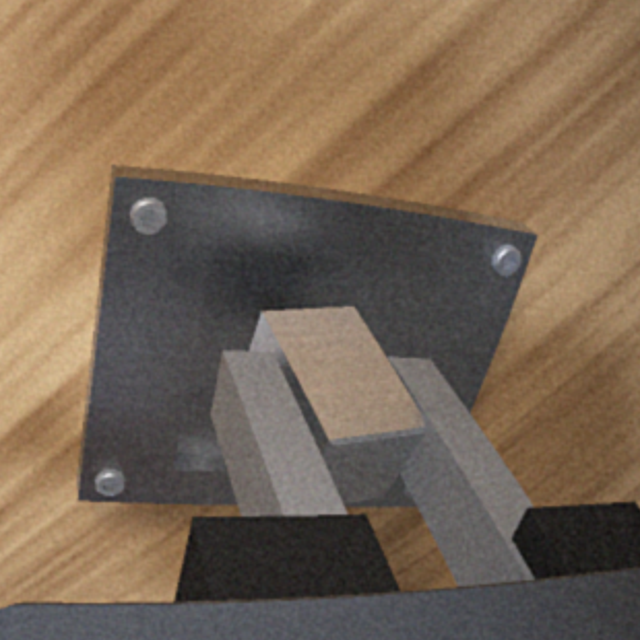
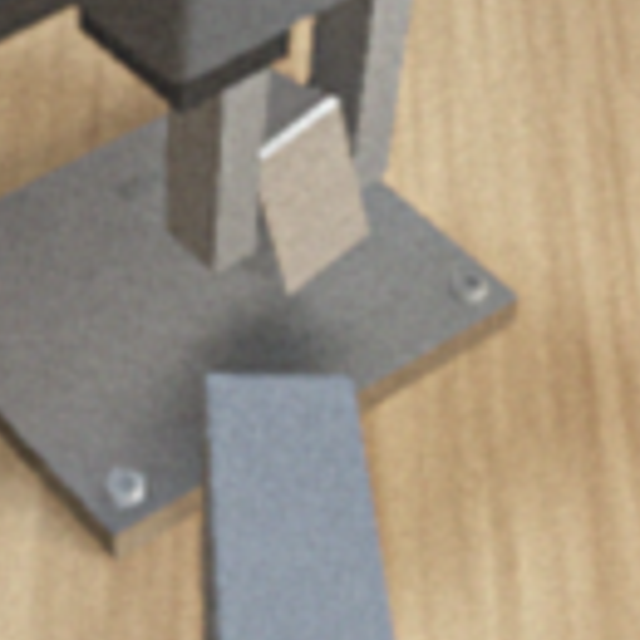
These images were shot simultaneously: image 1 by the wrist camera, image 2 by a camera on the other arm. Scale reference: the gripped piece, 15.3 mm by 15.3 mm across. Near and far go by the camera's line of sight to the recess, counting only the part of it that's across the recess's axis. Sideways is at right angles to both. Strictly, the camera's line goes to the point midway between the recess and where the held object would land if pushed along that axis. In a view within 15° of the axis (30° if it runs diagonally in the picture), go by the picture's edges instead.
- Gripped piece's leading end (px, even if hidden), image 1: (293, 344)
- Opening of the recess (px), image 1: (231, 431)
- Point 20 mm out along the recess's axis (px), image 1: (256, 507)
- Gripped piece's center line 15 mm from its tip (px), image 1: (333, 420)
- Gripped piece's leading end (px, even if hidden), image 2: (294, 245)
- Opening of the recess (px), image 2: (195, 198)
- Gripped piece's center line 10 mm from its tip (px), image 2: (279, 191)
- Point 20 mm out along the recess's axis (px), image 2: (200, 96)
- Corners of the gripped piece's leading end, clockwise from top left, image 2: (225, 253), (298, 198), (363, 236), (290, 293)
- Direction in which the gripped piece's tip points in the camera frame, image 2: [0.24, 0.63, 0.74]
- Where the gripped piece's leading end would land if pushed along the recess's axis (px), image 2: (288, 300)
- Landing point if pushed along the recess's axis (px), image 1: (274, 309)

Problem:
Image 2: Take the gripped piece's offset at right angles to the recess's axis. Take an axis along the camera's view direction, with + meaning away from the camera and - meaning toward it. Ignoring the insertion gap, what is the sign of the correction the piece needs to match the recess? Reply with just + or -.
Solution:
+

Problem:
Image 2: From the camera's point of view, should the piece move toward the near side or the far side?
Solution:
Toward the far side.

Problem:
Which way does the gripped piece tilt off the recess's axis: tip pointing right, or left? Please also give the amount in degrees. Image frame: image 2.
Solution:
16 degrees right

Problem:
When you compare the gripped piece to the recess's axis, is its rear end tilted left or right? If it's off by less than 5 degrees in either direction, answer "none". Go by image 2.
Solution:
Left

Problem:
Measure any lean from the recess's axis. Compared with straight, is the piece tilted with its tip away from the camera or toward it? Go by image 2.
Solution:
It's tilted with its tip toward the camera.

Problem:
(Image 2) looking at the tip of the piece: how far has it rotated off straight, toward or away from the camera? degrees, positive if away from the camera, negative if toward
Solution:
-3°

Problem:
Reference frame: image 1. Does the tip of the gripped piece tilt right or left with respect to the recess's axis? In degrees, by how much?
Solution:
2 degrees left

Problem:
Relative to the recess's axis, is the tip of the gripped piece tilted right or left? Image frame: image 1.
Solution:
Left

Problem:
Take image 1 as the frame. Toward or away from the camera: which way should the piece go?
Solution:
Away from the camera

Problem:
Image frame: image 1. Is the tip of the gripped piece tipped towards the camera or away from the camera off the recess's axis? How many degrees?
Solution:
16 degrees towards

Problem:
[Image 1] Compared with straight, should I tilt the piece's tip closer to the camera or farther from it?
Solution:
Farther from the camera.
